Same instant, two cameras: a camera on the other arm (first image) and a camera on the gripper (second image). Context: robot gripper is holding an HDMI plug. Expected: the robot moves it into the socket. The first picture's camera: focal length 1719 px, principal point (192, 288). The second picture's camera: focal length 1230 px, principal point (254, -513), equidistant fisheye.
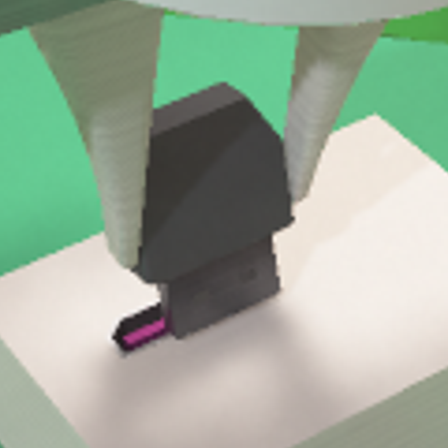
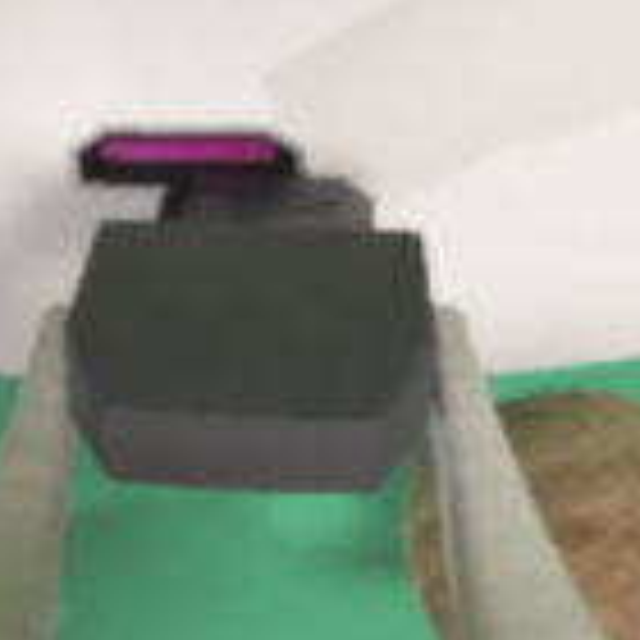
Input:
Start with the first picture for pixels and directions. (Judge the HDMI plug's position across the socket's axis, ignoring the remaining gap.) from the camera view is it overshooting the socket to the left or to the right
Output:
to the right

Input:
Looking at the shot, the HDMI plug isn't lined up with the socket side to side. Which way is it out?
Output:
Right

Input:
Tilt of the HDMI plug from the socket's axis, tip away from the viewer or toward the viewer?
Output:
toward

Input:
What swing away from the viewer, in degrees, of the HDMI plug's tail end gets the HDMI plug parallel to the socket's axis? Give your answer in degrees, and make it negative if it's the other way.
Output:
-10

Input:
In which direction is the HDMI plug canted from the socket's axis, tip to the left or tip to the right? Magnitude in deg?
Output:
7 degrees right

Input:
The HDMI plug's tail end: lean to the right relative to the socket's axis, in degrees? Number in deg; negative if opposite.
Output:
-7

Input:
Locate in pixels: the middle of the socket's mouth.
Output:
(168, 316)

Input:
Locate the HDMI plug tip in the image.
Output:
(220, 309)

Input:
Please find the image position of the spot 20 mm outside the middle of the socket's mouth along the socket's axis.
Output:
(159, 182)

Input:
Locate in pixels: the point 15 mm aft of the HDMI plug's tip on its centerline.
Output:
(199, 198)

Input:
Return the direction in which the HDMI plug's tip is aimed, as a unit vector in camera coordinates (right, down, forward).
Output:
[0.17, 0.83, 0.54]

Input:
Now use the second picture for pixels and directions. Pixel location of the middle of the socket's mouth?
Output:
(186, 160)

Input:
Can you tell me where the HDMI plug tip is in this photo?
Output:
(267, 201)

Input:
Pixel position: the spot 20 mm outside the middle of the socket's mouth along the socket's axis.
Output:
(159, 389)

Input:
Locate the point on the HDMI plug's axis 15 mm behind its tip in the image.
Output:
(254, 330)

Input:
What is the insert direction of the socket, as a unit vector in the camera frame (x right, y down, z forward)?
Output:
[0.03, -0.17, 0.98]

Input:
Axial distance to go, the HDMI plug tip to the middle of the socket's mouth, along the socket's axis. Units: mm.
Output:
0.7 mm

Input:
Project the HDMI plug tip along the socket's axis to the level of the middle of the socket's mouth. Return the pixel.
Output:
(267, 194)

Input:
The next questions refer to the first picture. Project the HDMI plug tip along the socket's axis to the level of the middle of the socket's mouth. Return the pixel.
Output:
(221, 314)
